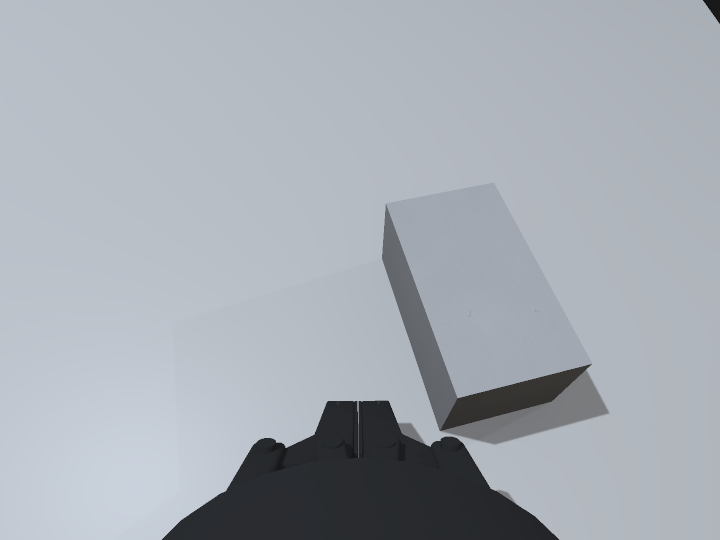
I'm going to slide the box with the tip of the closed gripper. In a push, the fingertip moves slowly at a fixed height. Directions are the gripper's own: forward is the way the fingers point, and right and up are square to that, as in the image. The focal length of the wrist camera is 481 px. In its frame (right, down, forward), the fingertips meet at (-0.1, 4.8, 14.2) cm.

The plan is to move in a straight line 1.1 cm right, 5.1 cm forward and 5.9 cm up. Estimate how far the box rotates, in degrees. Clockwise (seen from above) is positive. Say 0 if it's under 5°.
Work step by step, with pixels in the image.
The push goes from (358, 432) to (386, 225).
In the image, it goes mostly up.
The center of mass is at (467, 301). Projected to the push's height, it's at (464, 310).
The push's line passes left of the center of mass.
Pushing up, left of the center of mass, turns it clockwise.
Answer: 7

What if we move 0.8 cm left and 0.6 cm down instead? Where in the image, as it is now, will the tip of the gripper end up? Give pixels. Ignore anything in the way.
(332, 452)

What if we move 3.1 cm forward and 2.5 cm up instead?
(357, 324)

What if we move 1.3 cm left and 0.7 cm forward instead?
(315, 421)

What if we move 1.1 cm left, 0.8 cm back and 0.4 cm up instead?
(318, 432)
